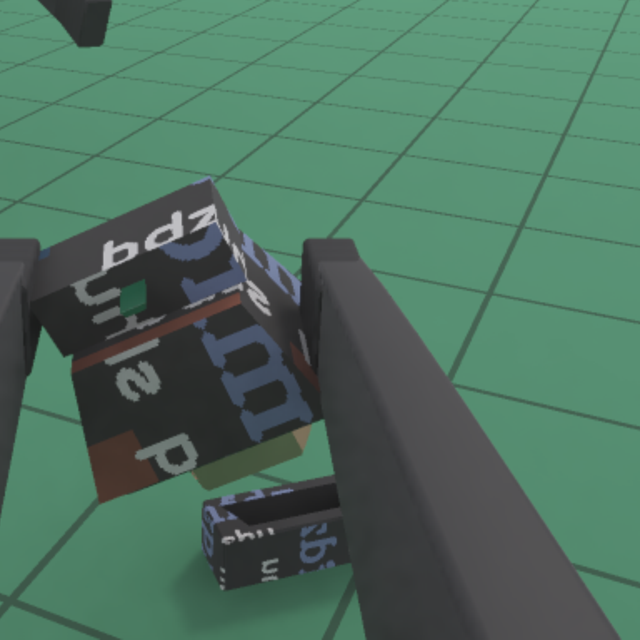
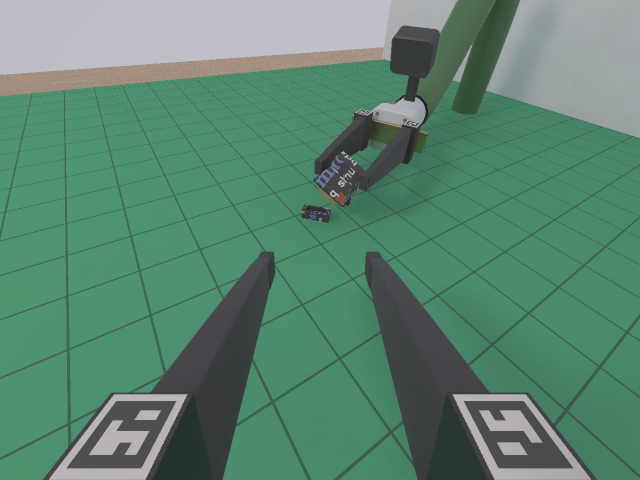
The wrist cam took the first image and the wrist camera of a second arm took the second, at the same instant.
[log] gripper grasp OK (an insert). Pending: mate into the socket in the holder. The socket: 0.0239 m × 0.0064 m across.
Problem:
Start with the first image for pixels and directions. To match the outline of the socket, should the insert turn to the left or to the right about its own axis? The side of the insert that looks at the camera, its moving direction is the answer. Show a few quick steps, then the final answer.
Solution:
Across its tip, its midline runs from [196, 484] to [311, 440]
Matched to the socket, that would run from [199, 496] to [306, 428]
So it's rolled about 17° to the left
=> right

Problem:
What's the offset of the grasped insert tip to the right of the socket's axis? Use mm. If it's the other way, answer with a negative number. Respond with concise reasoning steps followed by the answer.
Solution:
Tip at [253, 462], socket at [291, 504]
Gap along the axis ≈ 13.5 mm
Pushed straight in, it lands at [251, 531]
Its miss has a component of 39.2 px to the left
Scale that way ≈ 5.95 px/mm
Offset = 39.2 / 5.95 = 6.6 mm
=> -6.6

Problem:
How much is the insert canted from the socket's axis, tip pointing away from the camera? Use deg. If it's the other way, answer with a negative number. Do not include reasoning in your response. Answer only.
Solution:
10

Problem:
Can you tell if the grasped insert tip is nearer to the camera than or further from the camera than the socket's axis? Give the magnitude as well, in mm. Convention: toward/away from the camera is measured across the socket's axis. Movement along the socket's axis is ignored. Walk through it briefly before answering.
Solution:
The first image: tip at [253, 462], socket at [291, 504]
The second image: tip at [326, 197], socket at [316, 209]
Let g be the gap along the axis, d the offset away from the first image's camera, and s the offset to the right in the first image
s ≈ -6.6 mm
In the first image it looks 5.9 mm out along the axis: 0.79 g + 0.61 d + 0.01 s = 5.9
In the second image it looks 12.3 mm out along the axis: 0.8 g - 0.48 d + 0.35 s = 12.3
Solving: g = 13.6 mm, d = -7.8 mm
=> 7.8 mm nearer

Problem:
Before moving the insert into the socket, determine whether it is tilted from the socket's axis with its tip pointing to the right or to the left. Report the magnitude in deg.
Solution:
25° right

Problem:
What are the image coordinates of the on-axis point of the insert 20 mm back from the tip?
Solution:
[200, 373]

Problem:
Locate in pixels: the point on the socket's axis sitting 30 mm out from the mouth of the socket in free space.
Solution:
[298, 350]

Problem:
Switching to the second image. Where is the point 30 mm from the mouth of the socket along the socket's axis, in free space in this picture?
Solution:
[317, 184]

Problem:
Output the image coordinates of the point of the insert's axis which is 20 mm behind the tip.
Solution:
[336, 184]

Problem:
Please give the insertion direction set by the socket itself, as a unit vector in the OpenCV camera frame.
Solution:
[-0.05, 0.73, 0.68]

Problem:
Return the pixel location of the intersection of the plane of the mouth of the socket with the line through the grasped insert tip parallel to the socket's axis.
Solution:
[325, 208]

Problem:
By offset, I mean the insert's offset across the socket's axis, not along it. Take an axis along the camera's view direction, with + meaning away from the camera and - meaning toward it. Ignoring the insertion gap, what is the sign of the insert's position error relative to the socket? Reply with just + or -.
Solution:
+

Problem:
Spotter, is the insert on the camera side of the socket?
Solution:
No
